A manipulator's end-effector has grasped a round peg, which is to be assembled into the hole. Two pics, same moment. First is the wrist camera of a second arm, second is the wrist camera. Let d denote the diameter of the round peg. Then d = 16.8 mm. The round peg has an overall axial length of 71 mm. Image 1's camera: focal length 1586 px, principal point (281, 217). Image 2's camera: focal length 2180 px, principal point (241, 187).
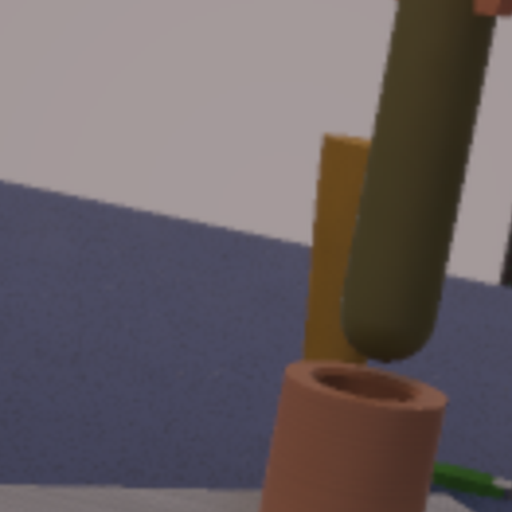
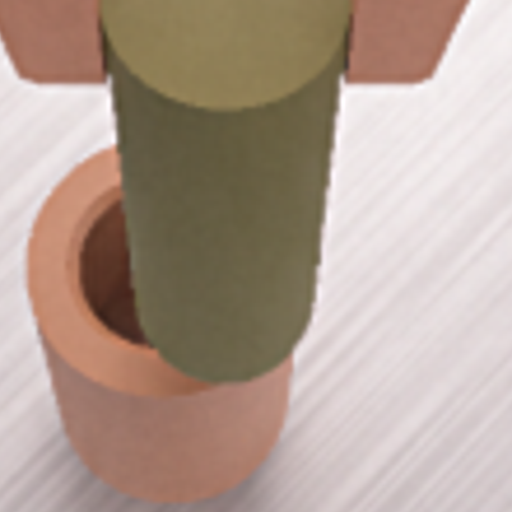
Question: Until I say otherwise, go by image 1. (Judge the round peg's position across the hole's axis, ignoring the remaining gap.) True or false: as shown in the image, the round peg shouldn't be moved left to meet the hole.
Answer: False

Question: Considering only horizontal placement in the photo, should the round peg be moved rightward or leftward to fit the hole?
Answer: It should be moved leftward.

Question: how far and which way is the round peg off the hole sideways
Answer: 1 mm right

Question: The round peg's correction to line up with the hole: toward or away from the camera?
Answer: Toward

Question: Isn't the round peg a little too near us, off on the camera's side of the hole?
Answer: No

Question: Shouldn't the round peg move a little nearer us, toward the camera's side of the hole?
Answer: Yes
